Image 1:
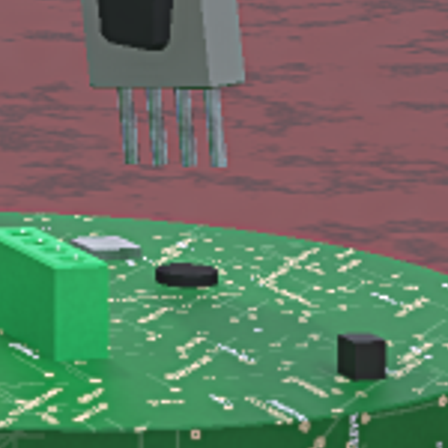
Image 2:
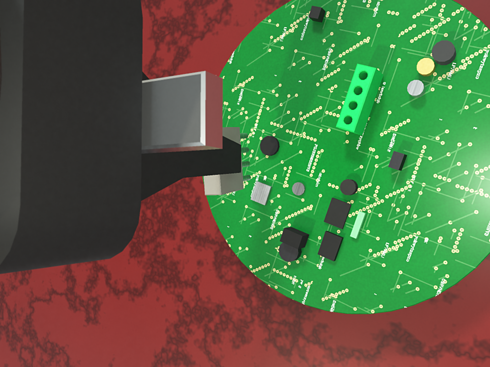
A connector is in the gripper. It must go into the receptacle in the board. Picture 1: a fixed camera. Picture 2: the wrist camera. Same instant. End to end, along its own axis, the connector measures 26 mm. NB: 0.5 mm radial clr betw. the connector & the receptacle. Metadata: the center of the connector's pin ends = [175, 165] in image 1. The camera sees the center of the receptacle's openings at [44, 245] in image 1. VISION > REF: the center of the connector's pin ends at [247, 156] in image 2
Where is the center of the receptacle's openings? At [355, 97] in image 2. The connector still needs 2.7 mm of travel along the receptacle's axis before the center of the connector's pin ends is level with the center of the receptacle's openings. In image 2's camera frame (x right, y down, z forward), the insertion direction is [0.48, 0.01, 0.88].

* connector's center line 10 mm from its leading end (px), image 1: [166, 86]
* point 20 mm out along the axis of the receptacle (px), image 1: [44, 77]
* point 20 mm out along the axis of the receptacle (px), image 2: [336, 86]
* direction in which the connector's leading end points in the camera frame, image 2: [0.45, -0.11, 0.88]
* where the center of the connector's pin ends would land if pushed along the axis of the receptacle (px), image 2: [250, 157]
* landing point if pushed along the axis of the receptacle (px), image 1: [175, 186]
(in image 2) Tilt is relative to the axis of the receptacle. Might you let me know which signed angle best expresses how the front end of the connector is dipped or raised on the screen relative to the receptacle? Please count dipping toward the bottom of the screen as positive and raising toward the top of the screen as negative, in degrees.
-6°
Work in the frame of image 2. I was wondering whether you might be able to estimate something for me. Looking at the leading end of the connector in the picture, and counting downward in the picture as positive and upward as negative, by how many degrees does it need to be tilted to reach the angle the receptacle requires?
+6°
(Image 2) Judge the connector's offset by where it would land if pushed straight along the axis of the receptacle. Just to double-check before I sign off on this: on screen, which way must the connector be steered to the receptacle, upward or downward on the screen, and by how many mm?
Upward, 29.9 mm
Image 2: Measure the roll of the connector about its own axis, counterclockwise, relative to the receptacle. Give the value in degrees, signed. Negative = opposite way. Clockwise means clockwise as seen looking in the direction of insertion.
20
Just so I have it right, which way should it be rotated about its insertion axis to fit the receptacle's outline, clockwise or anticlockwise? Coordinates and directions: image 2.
Clockwise
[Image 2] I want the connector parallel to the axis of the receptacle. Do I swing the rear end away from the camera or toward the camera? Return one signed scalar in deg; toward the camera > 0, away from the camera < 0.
-4
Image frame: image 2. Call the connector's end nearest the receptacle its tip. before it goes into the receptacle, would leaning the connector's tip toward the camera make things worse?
no
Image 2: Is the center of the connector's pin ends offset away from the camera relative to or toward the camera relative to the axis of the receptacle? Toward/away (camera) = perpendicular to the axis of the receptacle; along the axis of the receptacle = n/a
away
